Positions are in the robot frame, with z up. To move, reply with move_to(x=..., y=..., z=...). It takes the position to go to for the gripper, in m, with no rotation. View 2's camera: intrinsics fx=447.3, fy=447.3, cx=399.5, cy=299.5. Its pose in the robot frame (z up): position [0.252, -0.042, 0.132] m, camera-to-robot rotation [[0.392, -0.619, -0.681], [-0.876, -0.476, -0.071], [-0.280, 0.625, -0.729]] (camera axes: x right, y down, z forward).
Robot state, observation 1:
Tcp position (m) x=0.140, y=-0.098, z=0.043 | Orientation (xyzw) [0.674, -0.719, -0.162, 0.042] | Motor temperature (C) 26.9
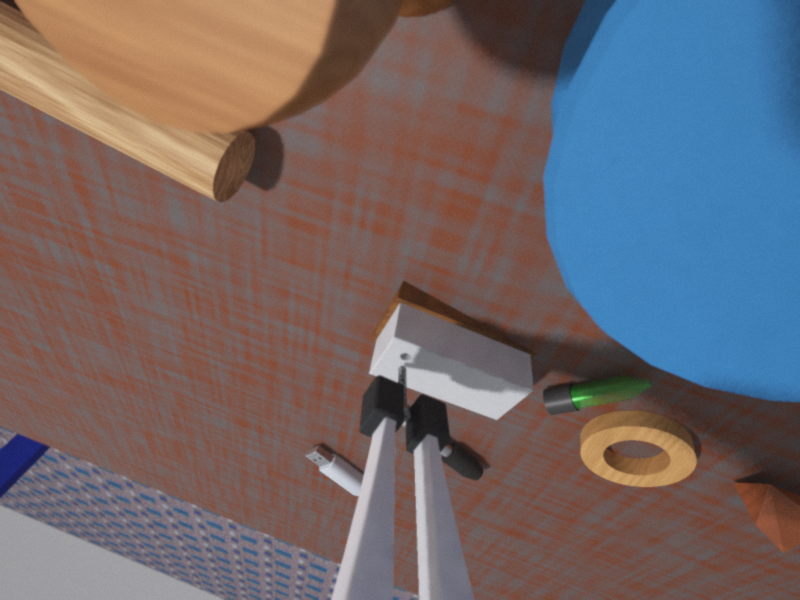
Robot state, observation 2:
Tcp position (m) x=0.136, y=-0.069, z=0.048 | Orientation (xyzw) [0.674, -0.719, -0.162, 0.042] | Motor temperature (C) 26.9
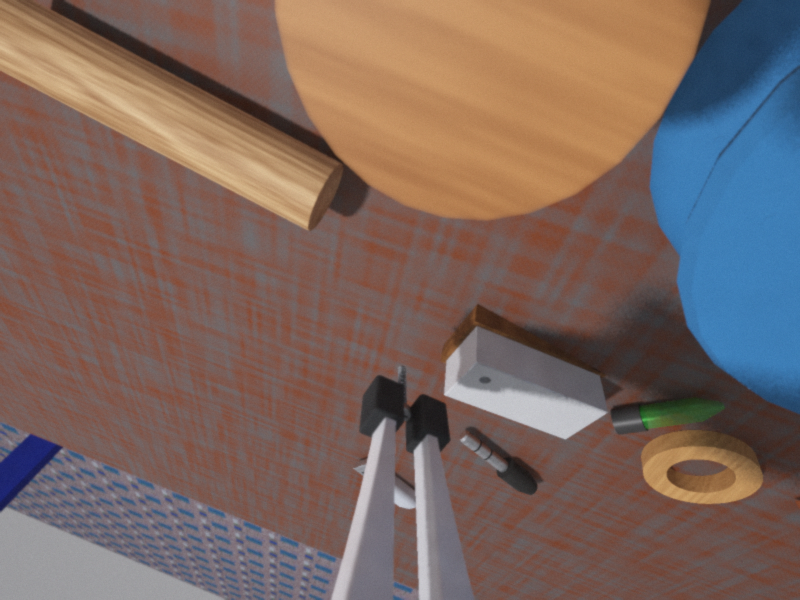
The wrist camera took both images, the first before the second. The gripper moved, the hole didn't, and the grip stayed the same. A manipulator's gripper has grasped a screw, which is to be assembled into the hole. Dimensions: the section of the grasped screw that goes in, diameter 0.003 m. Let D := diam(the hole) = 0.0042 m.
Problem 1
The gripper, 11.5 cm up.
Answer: move_to(x=0.136, y=-0.069, z=0.163)
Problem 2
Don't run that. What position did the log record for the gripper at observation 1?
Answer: x=0.140, y=-0.098, z=0.043
